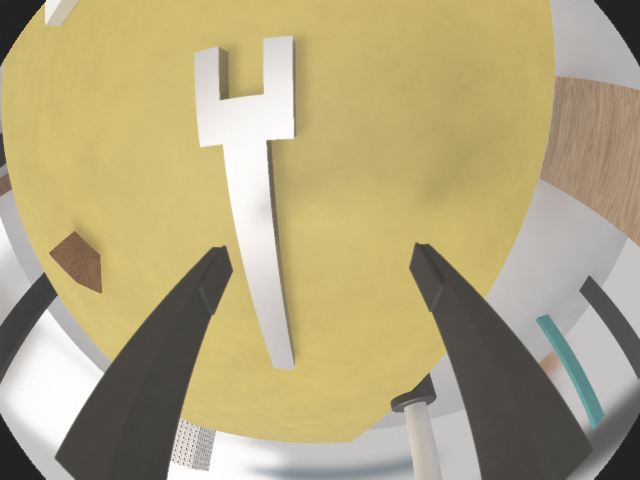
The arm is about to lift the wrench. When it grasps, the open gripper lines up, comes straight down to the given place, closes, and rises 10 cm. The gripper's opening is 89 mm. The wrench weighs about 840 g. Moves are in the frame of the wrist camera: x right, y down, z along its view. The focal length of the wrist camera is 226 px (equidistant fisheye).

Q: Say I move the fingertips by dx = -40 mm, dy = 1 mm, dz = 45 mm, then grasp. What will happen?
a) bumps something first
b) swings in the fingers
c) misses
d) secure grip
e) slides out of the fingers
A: d

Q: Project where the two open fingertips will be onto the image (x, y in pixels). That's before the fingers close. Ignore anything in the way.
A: [204, 253] and [327, 252]
